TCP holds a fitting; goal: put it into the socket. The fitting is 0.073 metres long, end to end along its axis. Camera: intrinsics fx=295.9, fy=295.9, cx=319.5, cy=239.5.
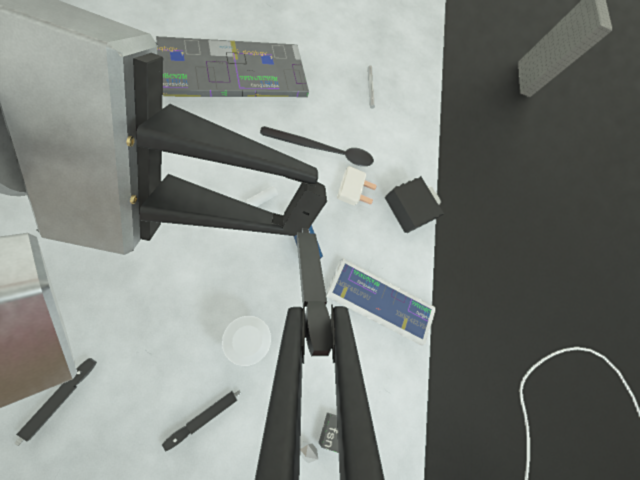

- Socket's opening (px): (306, 213)
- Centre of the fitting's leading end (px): (305, 229)
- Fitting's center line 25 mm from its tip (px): (309, 261)
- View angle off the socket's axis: 34°
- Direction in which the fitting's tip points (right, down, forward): [-0.12, -0.67, 0.74]
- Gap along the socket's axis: 13.7 mm
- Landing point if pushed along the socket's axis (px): (305, 215)
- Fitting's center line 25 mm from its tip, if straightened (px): (306, 260)
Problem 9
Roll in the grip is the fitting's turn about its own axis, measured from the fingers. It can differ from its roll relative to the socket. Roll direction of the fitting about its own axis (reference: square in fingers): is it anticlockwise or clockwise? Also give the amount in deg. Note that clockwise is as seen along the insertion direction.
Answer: Unclear from this view: probably between 43° clockwise and 2° clockwise. A closer look or another angle would help.
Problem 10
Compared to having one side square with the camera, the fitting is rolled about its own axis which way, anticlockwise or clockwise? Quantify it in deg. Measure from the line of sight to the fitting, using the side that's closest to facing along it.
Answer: Unclear from this view: probably between 24° clockwise and 18° anticlockwise. A closer look or another angle would help.
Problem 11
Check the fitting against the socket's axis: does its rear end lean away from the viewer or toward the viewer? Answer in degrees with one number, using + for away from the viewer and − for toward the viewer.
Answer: 2
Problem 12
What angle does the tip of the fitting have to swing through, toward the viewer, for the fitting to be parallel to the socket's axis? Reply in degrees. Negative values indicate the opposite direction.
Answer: -2
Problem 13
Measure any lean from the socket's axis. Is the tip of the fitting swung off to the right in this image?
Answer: No.
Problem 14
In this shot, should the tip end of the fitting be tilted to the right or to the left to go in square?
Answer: It should be tilted to the right.
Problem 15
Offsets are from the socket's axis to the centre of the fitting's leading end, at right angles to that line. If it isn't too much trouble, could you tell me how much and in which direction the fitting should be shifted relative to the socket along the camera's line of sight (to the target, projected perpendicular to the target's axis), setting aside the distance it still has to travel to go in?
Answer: 1.2 mm toward the camera
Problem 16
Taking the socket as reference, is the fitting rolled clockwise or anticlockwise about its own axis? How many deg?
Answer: Hard to tell from this view: probably between 2° clockwise and 40° anticlockwise. A closer look or another angle would help.
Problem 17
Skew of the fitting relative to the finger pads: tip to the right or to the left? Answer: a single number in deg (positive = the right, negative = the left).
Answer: -6
